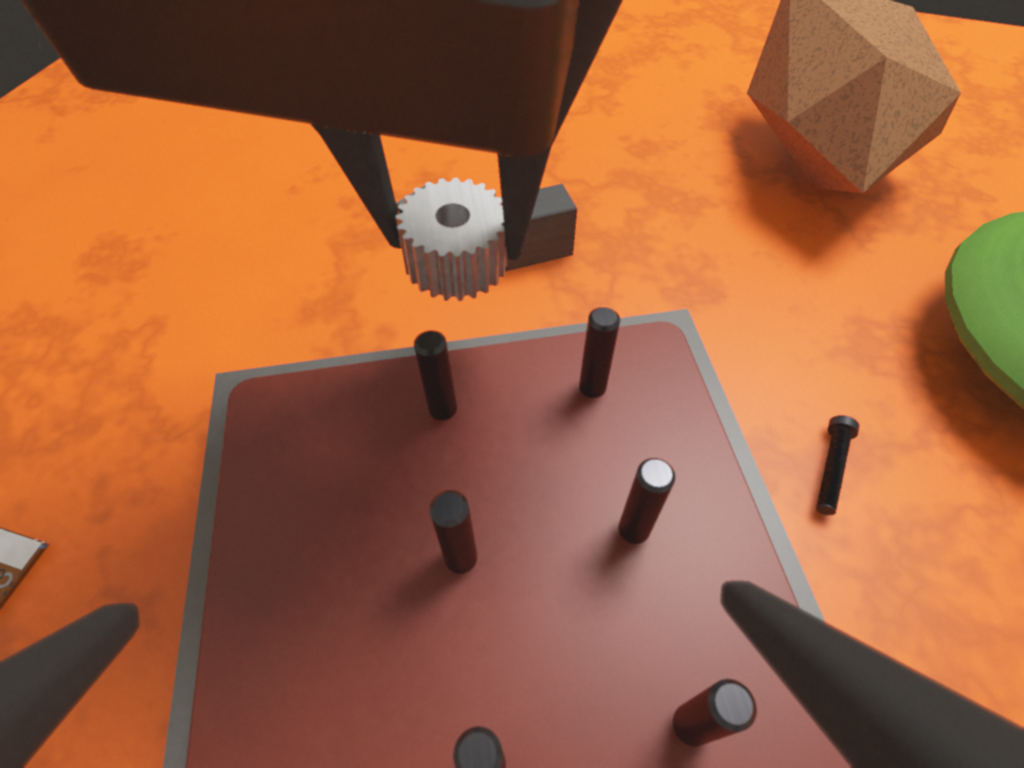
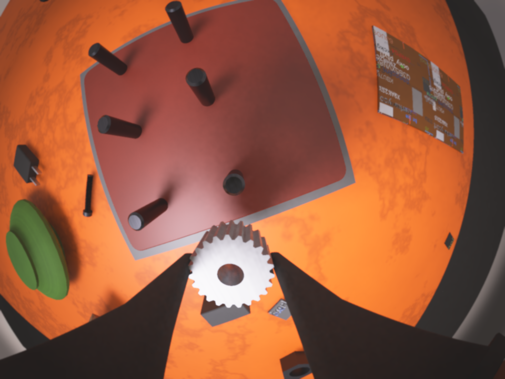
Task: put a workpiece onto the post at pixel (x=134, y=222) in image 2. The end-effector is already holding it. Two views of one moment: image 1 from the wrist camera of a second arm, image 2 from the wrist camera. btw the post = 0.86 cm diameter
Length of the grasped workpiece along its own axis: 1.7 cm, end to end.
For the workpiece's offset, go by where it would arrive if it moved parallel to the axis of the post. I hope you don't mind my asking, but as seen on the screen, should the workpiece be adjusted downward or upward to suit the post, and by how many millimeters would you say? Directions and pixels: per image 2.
Upward, 13 mm

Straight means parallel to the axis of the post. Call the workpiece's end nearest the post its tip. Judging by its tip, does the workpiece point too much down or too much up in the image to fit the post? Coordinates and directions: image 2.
down

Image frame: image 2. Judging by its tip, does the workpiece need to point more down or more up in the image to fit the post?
up
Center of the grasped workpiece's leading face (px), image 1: (456, 261)
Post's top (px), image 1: (604, 316)
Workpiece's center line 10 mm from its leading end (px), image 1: (454, 235)
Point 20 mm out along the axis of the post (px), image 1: (614, 260)
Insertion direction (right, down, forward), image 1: [0.01, 0.57, 0.82]
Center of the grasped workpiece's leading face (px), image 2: (233, 253)
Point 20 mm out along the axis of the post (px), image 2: (109, 239)
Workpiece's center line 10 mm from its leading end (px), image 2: (232, 265)
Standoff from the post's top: 1 mm
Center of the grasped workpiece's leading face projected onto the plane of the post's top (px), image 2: (233, 252)
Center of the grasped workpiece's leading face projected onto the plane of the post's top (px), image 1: (456, 264)

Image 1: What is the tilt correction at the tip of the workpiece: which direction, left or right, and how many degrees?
Right, 2°

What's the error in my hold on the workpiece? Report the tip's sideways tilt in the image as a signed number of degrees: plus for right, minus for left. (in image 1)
-2°
